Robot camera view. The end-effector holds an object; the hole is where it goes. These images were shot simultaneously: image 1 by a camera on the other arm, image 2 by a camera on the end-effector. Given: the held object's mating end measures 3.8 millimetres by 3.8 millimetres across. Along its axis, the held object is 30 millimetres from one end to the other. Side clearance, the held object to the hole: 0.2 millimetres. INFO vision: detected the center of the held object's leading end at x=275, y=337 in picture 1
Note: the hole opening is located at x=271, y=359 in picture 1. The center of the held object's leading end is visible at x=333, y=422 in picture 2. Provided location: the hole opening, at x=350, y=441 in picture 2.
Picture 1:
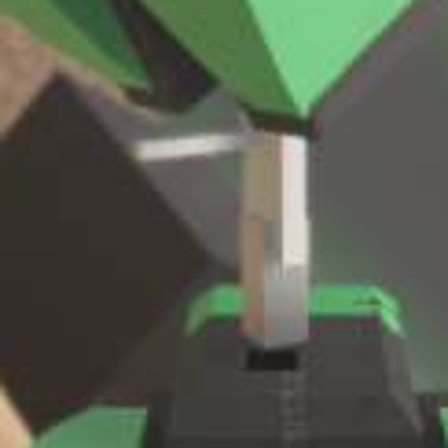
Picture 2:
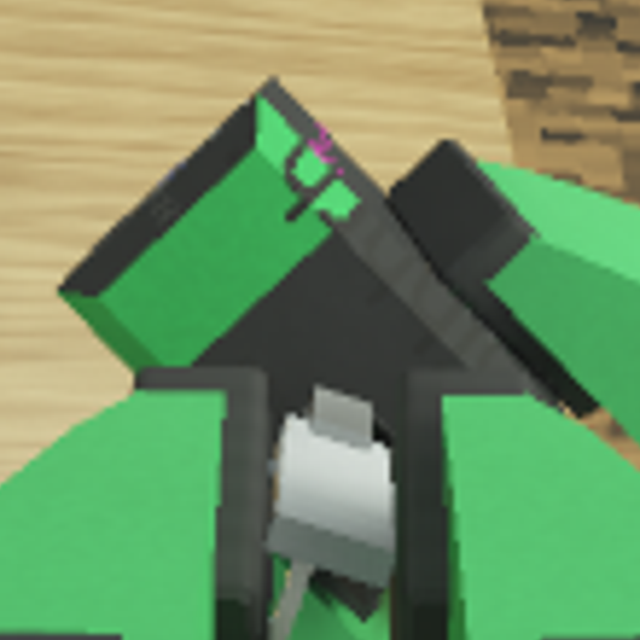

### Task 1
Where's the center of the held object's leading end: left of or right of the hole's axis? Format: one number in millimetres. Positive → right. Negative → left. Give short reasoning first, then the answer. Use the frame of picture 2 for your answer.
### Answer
Tip at x=333, y=422, hole at x=350, y=441
Gap along the axis ≈ 1.1 mm
Pushed straight in, it lands at x=333, y=418
Its miss has a component of 17.4 px left
Scale that way ≈ 15.6 px/mm
Offset = 17.4 / 15.6 = 1.1 mm
Final answer: -1.1
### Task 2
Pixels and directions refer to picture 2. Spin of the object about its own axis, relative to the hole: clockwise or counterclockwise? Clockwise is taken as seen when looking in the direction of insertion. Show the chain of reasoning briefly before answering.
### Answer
Across its tip, its midline runs from x=305, y=412 to x=361, y=431
Matched to the hole, that would run from x=312, y=400 to x=353, y=443
So it's rolled about 27° counterclockwise
Final answer: counterclockwise
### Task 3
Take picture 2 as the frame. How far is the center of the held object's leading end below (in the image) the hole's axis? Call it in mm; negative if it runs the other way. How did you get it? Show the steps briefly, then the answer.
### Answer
Tip at x=333, y=422, hole at x=350, y=441
Gap along the axis ≈ 1.1 mm
Pushed straight in, it lands at x=333, y=418
Its miss has a component of 23.2 px up in the image
Scale that way ≈ 15.16 px/mm
Offset = 23.2 / 15.16 = 1.5 mm
Final answer: -1.5
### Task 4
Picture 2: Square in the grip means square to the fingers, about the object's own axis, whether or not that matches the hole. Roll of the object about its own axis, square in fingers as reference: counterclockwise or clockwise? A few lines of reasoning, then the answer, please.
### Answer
Across its tip, its midline runs from x=305, y=412 to x=361, y=431
Square in the fingers, that would run from x=303, y=421 to x=363, y=422
So it's rolled about 19° clockwise
Final answer: clockwise
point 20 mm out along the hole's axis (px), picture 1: x=270, y=101
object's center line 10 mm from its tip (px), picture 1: x=274, y=213
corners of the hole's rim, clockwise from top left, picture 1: x=245, y=350, x=298, y=350, x=298, y=369, x=243, y=369
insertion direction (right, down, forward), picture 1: [0.00, 0.96, 0.29]
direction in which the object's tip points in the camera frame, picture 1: [0.00, 0.96, 0.29]
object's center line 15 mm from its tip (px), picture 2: x=332, y=479
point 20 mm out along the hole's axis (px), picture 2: x=352, y=523
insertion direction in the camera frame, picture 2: [-0.02, -0.07, 1.00]
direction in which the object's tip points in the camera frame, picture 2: [-0.02, -0.07, 1.00]
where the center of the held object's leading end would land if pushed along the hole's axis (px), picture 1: x=275, y=351
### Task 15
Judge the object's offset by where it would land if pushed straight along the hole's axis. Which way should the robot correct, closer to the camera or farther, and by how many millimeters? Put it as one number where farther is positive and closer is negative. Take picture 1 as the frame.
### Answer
-1.9 mm
